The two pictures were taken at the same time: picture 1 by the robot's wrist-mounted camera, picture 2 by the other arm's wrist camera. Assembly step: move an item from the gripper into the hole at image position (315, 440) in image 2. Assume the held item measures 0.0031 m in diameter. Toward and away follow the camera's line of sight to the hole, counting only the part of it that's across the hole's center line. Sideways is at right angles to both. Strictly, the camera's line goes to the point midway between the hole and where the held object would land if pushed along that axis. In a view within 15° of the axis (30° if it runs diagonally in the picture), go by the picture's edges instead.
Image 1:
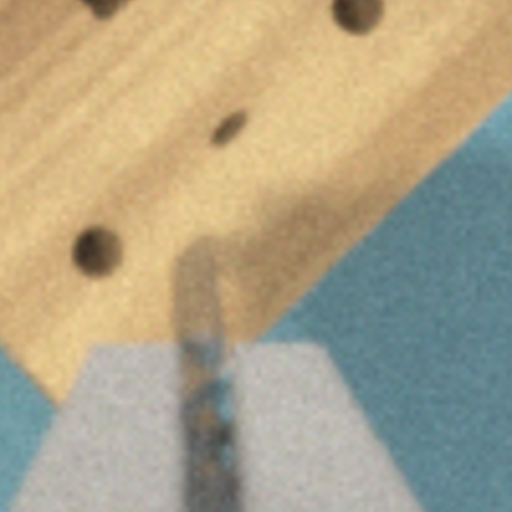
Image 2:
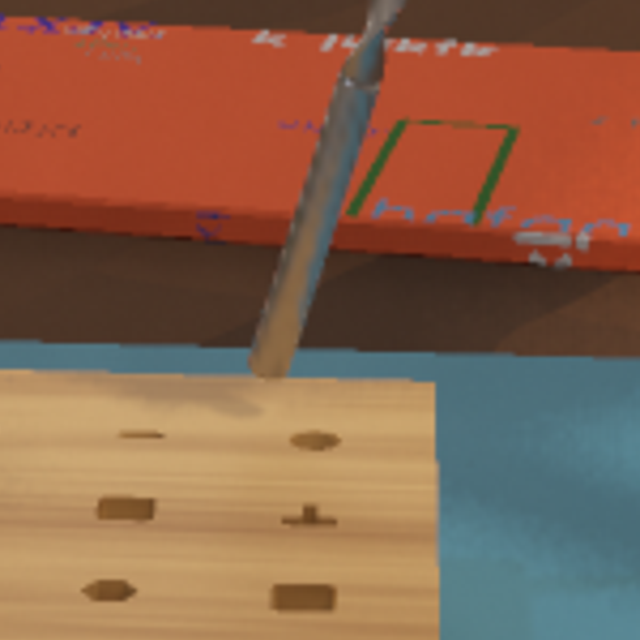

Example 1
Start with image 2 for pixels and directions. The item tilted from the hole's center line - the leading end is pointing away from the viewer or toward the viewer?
away
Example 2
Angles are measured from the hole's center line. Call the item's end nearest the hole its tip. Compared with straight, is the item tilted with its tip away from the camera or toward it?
It's tilted with its tip away from the camera.
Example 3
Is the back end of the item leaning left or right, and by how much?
Right, 15°
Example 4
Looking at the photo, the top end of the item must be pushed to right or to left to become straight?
left
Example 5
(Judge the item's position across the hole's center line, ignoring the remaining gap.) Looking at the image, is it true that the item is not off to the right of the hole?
Yes
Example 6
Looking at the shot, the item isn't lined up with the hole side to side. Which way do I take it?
Right
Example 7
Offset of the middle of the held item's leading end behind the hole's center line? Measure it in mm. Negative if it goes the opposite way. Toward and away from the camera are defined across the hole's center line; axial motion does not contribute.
4.5
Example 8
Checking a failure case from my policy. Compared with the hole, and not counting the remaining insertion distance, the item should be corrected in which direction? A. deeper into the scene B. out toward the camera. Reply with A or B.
B
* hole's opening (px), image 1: [98, 252]
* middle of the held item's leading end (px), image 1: [193, 267]
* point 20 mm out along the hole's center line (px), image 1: [176, 289]
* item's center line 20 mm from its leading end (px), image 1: [199, 347]
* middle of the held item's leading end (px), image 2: [266, 371]
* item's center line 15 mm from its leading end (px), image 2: [326, 183]
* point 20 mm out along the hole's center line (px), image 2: [324, 165]
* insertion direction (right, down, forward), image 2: [0.01, 0.88, 0.47]
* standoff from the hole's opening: 3.4 mm
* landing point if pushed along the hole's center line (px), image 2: [265, 415]
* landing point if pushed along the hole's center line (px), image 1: [180, 261]
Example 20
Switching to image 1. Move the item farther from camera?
No
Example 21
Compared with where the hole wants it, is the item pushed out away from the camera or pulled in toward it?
Pushed out
